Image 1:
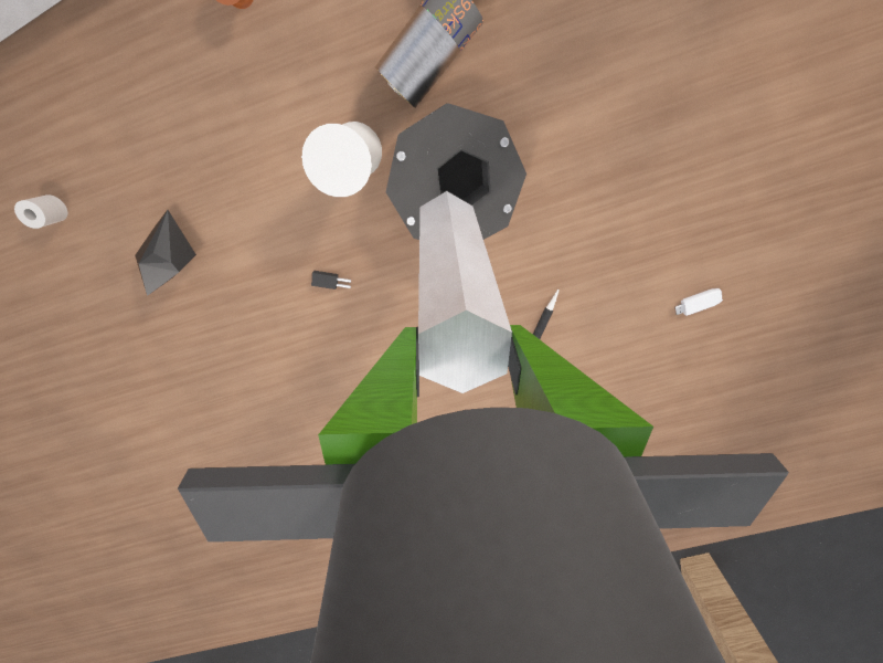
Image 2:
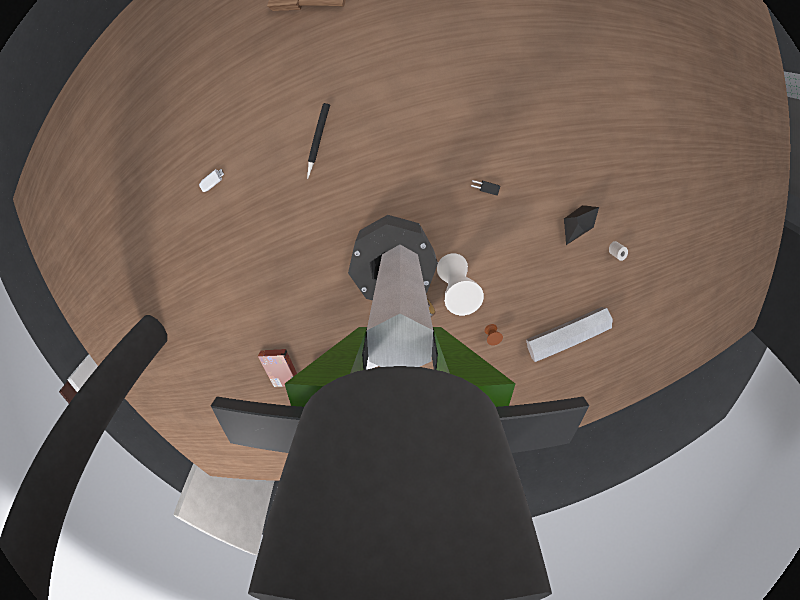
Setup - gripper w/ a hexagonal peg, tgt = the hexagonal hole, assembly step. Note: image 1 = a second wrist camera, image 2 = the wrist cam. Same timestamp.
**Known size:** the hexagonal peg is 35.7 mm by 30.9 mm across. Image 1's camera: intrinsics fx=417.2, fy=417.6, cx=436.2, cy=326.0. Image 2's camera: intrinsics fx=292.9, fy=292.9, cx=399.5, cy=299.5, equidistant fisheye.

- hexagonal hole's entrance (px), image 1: (463, 181)
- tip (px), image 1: (446, 221)
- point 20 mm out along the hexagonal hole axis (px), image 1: (466, 186)
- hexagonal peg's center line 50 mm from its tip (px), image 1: (451, 256)
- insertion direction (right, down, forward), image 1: [-0.02, -0.46, 0.89]
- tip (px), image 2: (400, 264)
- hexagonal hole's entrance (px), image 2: (387, 269)
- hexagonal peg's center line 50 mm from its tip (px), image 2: (400, 285)
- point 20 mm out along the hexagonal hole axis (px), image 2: (386, 278)
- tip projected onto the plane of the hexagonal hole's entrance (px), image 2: (399, 251)
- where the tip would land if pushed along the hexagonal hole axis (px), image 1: (444, 210)
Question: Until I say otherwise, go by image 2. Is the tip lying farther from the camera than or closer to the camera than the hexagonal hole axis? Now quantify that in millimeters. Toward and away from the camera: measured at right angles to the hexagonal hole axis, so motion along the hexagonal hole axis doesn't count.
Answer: closer, 19 mm
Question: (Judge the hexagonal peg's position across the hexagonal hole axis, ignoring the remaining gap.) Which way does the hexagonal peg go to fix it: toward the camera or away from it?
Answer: Away from the camera, 19 mm.
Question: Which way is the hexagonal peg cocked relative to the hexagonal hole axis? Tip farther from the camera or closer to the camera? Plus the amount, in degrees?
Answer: farther, 6°
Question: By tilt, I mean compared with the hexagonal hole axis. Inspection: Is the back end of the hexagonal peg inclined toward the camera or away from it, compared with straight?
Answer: The back end is inclined 6° toward the camera.
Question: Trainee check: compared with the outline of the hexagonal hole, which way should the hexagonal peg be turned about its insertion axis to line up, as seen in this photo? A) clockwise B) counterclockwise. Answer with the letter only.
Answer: B
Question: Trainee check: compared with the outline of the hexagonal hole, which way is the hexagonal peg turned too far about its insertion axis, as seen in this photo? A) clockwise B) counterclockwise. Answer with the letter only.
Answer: A
